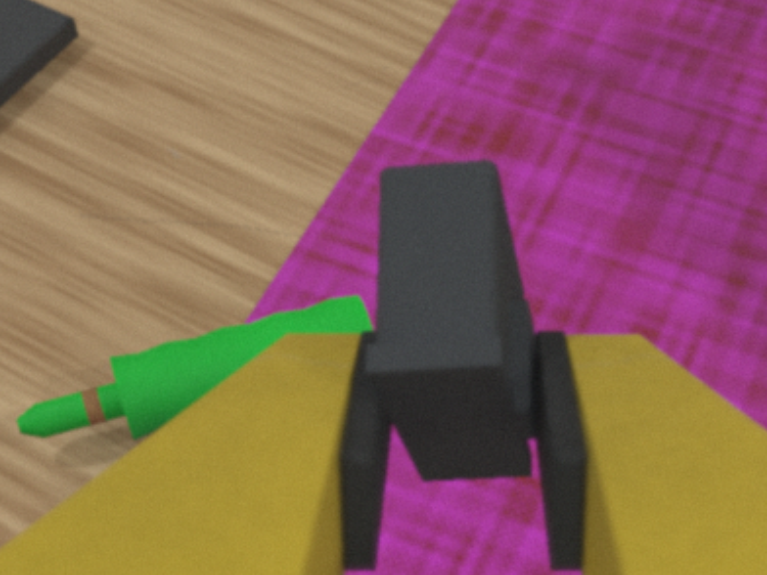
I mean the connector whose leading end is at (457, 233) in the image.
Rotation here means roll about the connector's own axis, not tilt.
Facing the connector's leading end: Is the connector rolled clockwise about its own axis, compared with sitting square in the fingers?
Yes
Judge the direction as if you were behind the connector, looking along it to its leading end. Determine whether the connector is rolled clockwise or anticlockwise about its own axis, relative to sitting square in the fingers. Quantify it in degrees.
8° anticlockwise
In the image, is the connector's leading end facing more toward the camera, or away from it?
Away
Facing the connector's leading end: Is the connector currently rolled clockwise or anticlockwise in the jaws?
Clockwise
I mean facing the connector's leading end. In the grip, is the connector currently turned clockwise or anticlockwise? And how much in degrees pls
8° clockwise
